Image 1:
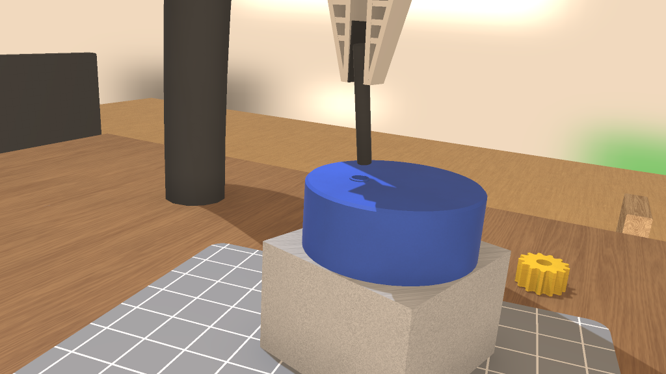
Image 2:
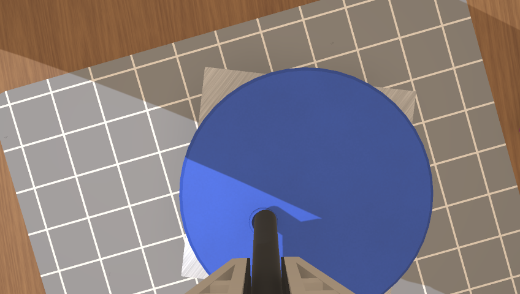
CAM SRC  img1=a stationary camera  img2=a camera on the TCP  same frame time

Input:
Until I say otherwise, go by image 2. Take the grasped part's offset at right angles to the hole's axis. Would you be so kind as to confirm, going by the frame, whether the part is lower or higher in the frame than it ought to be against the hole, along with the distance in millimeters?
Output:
Higher, 2.8 mm
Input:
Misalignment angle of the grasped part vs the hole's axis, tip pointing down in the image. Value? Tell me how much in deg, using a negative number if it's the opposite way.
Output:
-11
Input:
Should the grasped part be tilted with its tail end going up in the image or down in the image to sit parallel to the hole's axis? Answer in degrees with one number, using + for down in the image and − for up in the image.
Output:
-11
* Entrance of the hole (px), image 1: [359, 177]
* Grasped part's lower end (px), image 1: [364, 162]
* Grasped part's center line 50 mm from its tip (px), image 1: [361, 78]
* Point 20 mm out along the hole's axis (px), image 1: [362, 144]
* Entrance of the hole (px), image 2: [263, 222]
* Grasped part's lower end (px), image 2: [265, 220]
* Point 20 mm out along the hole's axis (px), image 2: [263, 233]
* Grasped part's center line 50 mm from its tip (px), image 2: [266, 290]
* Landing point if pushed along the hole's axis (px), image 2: [265, 215]
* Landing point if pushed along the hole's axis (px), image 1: [363, 176]
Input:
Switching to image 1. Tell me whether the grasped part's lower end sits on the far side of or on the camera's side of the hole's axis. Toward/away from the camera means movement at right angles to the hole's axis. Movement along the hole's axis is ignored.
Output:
Far side
